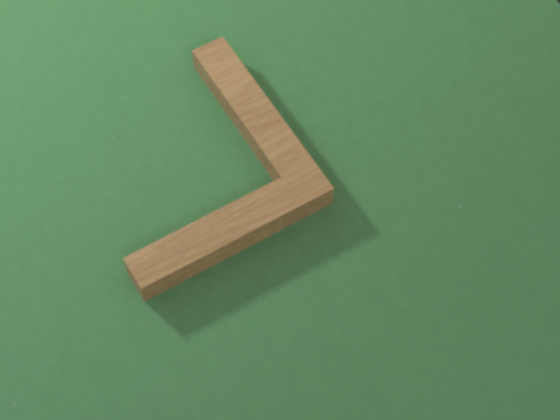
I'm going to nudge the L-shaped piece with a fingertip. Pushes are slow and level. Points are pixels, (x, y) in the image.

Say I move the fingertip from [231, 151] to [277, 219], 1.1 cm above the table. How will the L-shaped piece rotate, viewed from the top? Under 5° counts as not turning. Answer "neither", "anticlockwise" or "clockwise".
neither
